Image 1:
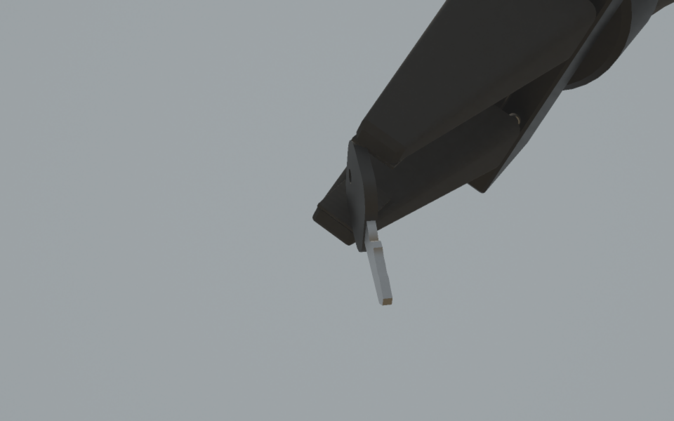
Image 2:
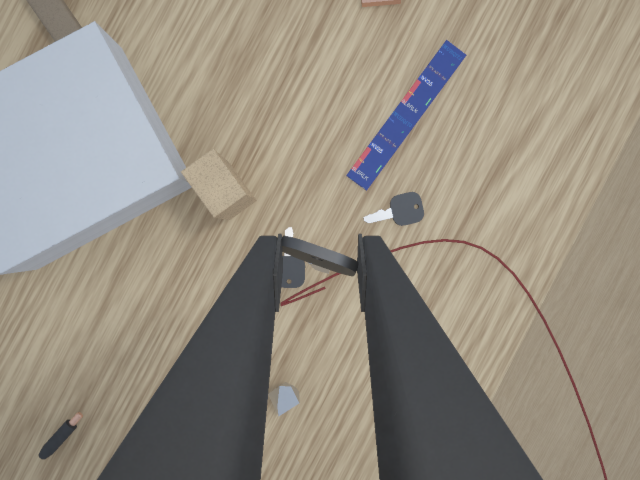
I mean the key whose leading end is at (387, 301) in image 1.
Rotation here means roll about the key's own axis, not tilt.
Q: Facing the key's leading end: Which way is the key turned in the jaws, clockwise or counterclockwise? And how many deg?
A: counterclockwise, 20°
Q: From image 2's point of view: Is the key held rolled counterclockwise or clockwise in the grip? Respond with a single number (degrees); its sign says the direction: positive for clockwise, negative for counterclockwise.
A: 20
